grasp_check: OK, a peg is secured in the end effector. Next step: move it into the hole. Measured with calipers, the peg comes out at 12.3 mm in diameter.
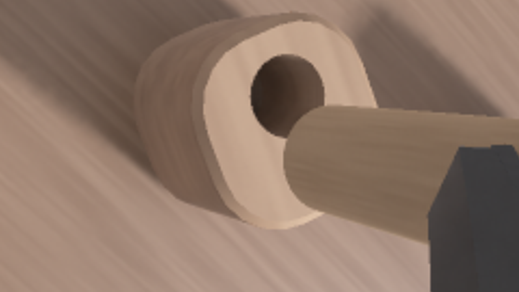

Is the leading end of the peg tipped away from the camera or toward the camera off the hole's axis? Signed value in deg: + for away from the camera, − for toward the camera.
5

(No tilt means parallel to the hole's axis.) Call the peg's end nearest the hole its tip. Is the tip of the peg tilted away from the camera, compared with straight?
Yes
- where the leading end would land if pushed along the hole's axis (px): [208, 139]
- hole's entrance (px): [288, 96]
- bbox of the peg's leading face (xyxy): [283, 104, 380, 213]
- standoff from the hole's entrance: 39.0 mm
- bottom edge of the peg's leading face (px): [327, 213]
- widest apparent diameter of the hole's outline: 84 px
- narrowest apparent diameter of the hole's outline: 74 px
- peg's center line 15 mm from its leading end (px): [389, 169]
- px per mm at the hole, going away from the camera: 6.0
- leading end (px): [332, 159]
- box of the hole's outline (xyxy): [250, 54, 324, 138]

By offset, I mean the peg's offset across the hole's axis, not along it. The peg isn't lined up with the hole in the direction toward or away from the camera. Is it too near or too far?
Too near
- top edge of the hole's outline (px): [291, 54]

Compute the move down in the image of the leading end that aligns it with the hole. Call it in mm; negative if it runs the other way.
-7.5

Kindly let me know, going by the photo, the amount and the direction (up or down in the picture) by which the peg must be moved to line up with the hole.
Up, 7.5 mm
